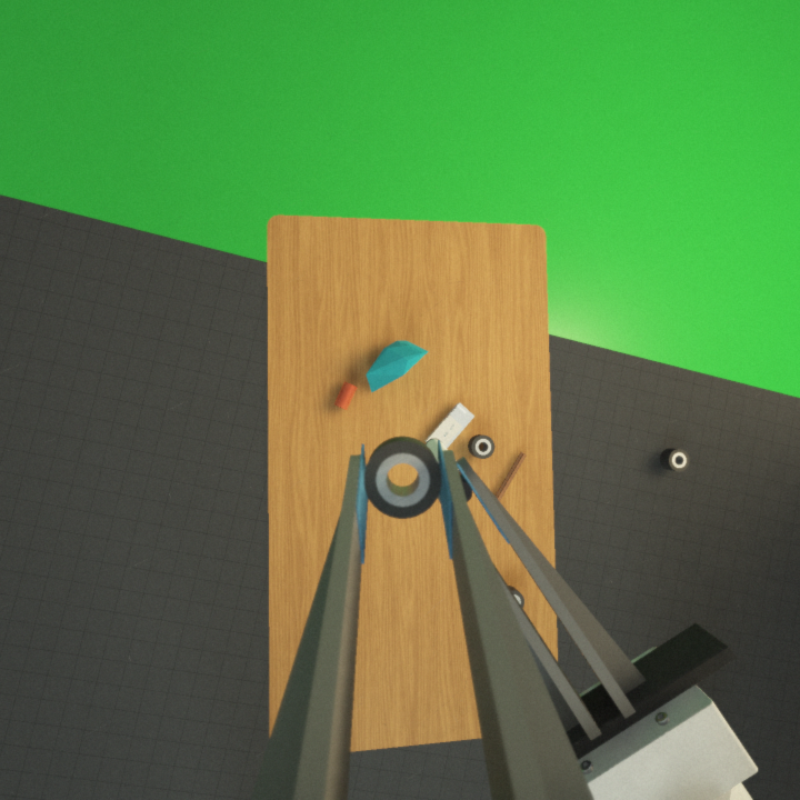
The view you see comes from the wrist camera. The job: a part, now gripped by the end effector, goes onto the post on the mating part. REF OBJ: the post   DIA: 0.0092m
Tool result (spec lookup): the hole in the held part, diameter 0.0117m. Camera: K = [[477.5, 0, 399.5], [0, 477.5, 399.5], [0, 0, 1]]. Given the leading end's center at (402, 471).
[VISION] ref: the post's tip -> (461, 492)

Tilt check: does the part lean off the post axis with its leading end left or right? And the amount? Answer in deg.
Right, 0.1°
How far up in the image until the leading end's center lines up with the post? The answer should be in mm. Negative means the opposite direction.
-10
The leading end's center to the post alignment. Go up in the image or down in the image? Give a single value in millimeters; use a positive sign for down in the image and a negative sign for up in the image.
10
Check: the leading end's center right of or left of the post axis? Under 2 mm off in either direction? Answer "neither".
Left
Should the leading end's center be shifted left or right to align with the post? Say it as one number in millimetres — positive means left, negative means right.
-24
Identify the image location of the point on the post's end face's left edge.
(449, 492)
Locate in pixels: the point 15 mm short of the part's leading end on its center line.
(402, 478)
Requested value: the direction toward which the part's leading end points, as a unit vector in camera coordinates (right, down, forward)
[0.00, -0.03, 1.00]
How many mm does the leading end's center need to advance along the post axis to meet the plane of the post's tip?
Can't tell exactly from nearly end-on: probably 0 to 14 mm. A side view would help.
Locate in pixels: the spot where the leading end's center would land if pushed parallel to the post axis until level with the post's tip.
(402, 468)
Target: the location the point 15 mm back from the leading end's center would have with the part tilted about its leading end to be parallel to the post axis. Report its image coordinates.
(402, 478)
